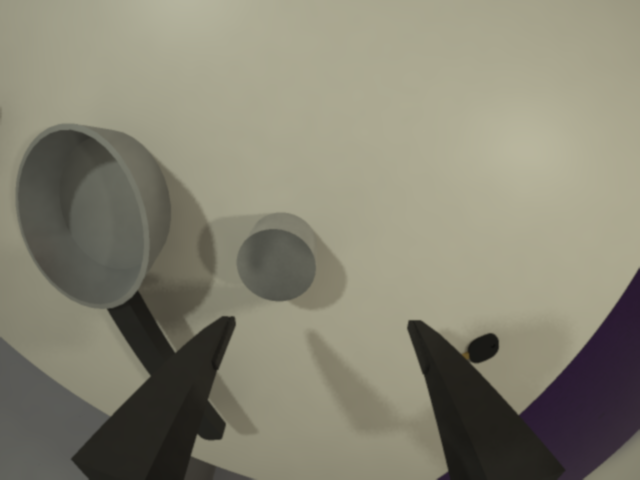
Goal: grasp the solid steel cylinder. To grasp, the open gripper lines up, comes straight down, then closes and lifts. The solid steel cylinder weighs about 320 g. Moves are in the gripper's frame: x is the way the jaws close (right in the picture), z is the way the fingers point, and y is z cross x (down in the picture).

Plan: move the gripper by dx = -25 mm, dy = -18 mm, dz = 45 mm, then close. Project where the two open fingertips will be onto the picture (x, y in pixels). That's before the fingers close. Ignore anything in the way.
[211, 248] and [350, 251]

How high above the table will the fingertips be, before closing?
14 mm

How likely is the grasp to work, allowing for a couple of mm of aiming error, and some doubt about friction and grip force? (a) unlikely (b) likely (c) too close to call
b

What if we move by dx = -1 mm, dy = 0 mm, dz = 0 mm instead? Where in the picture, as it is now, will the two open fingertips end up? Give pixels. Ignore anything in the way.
[234, 320] and [406, 323]

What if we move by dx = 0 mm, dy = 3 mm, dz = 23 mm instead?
[246, 300] and [397, 303]

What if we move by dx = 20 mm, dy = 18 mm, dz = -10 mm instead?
[277, 365] and [445, 363]
